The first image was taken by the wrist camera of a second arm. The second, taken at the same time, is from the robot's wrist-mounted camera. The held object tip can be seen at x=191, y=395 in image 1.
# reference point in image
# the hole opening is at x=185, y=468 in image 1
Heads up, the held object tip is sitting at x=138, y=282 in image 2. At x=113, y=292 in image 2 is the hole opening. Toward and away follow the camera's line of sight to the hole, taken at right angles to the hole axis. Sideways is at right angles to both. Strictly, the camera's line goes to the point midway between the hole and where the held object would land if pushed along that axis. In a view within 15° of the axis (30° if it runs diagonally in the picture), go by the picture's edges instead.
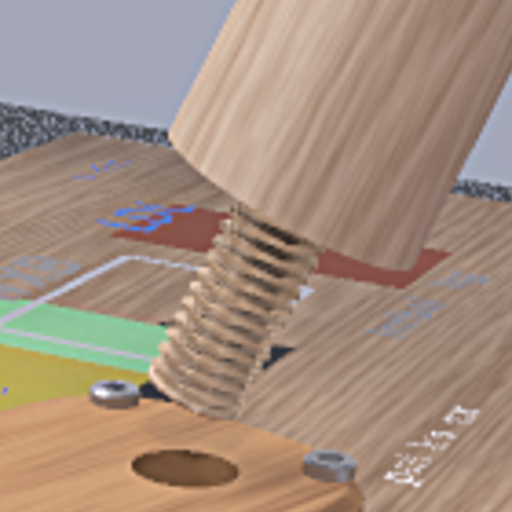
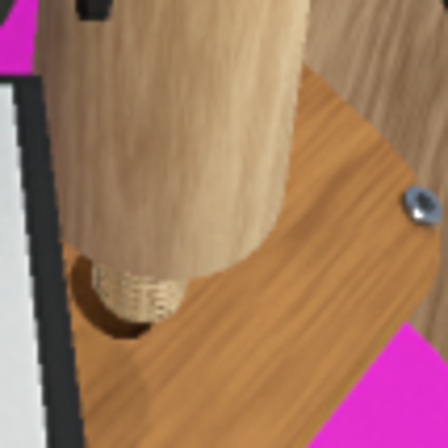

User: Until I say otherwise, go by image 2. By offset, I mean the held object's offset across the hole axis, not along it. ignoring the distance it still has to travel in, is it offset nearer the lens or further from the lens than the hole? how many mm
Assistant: nearer the lens, 1.5 mm
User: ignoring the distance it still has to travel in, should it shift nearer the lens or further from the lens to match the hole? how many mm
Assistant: further from the lens, 1.5 mm
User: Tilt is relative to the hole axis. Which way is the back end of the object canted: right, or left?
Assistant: It's canted left.
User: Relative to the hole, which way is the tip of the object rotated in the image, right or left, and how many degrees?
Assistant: Right, 18 degrees
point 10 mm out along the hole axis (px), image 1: x=195, y=341
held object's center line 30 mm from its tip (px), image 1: x=381, y=24
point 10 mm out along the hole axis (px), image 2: x=164, y=236
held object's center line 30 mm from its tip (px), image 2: x=165, y=51
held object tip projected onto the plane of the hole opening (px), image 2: x=112, y=311
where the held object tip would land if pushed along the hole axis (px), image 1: x=186, y=460
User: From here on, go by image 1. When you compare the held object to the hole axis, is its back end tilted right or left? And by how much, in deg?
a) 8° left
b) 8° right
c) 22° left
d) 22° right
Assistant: d
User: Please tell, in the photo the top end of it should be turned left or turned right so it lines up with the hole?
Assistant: left
